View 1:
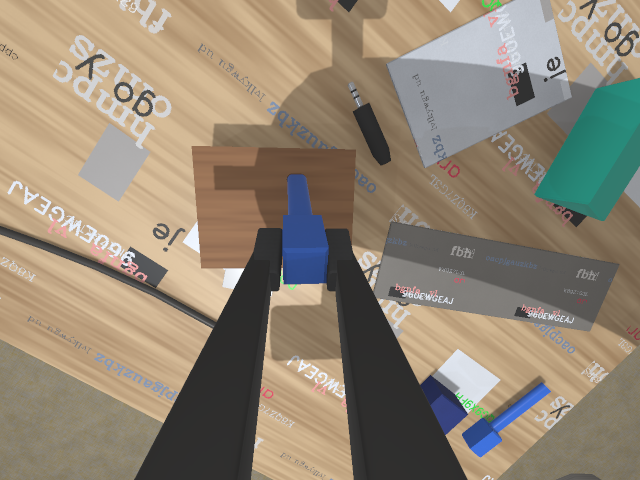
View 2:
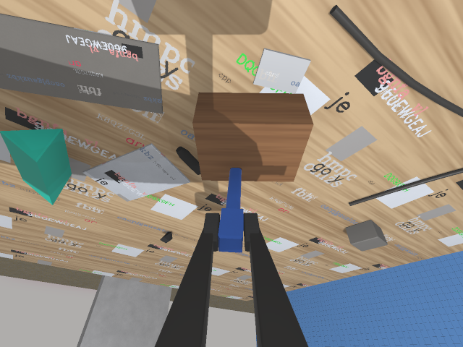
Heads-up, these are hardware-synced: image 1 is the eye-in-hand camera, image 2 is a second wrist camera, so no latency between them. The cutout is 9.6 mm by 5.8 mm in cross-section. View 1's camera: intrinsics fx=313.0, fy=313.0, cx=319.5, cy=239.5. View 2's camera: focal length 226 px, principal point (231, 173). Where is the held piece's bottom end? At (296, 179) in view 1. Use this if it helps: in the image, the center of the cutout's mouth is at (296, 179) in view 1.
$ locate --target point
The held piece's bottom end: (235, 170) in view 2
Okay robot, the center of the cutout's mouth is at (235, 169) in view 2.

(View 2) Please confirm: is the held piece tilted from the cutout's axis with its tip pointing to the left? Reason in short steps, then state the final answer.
Tip at (235, 170)
50 mm back along its center line: (232, 215)
If it were straight, that would be at (235, 229)
The difference has a component of 2.6 px to the left
At about 1.59 px/mm, that's 2.6 / 1.59 = 1.6 mm
Its tail end leans asin(1.6 / 50) = 2° that way, so its tip points to the right
Final answer: no

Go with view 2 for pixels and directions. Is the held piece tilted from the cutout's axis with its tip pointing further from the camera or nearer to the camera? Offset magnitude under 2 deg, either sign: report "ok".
further

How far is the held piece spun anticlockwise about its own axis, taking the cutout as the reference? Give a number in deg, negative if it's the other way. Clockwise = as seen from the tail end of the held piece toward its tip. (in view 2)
0

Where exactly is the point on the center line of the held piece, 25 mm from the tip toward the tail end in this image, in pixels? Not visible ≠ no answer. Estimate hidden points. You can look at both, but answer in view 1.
(299, 200)

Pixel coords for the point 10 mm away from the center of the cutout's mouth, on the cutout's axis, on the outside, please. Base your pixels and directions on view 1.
(296, 180)

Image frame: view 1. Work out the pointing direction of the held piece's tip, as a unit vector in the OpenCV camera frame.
[-0.10, -0.52, 0.85]

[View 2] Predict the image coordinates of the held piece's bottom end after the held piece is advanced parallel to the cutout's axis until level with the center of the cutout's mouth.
(235, 169)

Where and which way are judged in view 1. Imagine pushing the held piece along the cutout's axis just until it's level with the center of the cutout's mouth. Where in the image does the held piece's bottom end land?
(296, 179)
